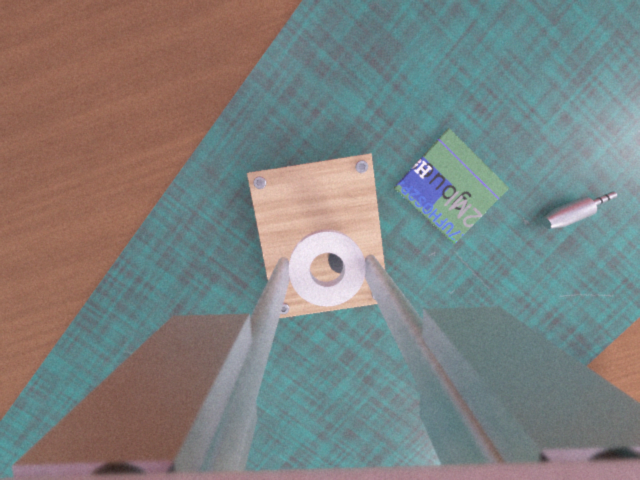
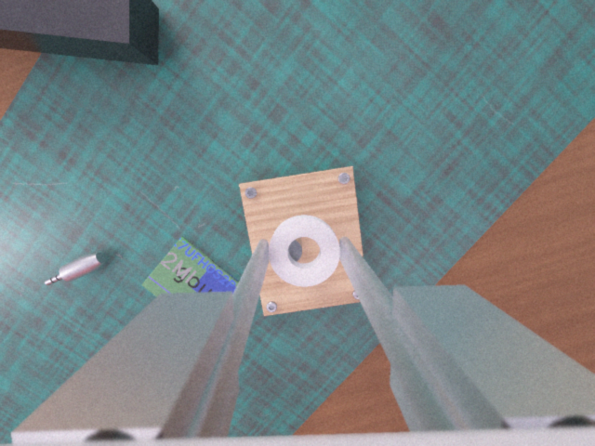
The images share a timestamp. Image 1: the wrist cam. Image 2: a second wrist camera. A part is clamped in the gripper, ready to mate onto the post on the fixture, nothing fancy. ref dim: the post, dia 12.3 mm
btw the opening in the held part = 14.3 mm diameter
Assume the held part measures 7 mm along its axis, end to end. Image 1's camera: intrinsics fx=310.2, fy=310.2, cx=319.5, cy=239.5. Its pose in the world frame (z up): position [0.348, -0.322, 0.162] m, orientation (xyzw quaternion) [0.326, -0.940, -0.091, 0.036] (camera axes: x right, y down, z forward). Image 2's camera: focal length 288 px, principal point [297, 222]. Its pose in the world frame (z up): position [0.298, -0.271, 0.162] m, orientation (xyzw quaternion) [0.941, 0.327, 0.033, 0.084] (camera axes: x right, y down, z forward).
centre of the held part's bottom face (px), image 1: [326, 265]
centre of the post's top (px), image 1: [342, 260]
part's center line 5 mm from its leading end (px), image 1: [327, 268]
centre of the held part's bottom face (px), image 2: [304, 248]
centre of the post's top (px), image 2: [289, 251]
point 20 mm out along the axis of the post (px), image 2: [287, 265]
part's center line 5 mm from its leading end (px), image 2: [304, 251]
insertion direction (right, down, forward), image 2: [-0.01, -0.18, 0.98]
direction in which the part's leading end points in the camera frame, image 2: [0.03, -0.19, 0.98]
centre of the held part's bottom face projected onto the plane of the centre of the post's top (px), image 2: [304, 247]
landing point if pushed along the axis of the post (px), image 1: [326, 264]
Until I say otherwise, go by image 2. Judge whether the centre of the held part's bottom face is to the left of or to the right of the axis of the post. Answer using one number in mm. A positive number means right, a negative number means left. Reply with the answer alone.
7.0
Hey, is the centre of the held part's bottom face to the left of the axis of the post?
no
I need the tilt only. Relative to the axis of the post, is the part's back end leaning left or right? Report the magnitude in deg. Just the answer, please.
2° left
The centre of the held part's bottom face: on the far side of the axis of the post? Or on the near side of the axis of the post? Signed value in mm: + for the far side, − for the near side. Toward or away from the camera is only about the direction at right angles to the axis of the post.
-1.7
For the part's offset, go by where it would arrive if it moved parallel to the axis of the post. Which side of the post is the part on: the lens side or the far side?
the lens side
